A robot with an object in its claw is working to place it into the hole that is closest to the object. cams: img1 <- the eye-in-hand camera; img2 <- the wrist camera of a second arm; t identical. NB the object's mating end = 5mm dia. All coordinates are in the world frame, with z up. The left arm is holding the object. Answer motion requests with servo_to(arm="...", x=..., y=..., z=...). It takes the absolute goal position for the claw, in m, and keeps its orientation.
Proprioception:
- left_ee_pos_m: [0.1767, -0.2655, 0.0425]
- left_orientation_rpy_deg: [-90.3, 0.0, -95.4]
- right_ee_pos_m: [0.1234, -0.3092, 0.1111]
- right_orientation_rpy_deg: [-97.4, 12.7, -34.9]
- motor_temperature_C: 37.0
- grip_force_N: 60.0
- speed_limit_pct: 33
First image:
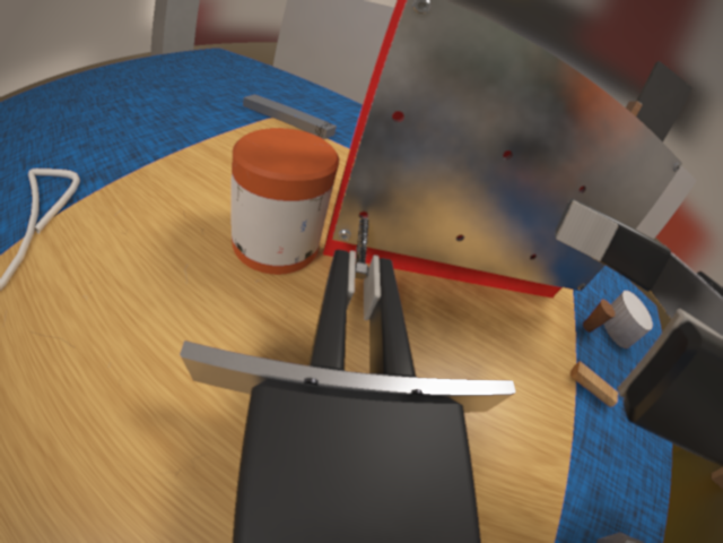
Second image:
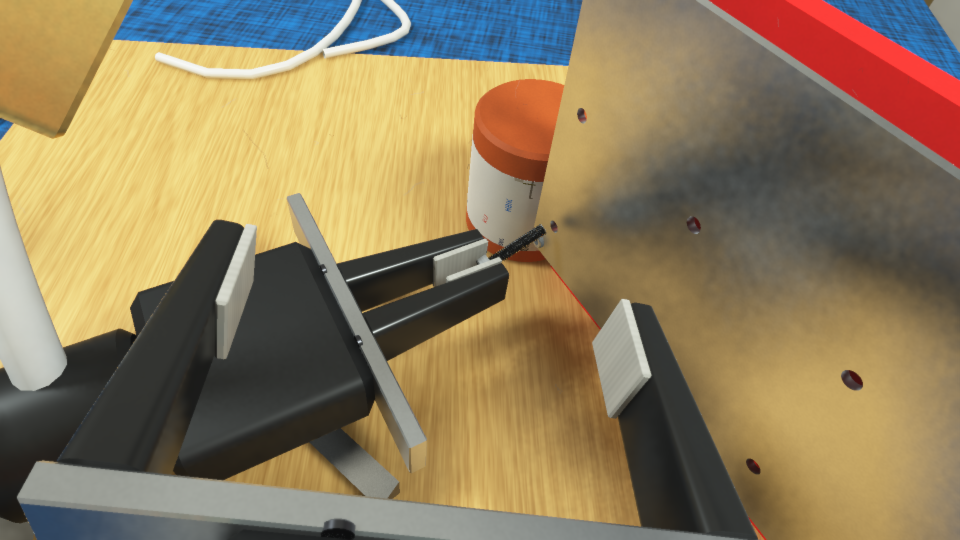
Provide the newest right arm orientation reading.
[-97.4, 12.7, -34.9]
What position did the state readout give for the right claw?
[0.1234, -0.3092, 0.1111]
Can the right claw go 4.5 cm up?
servo_to(arm="right", x=0.1234, y=-0.3092, z=0.1561)
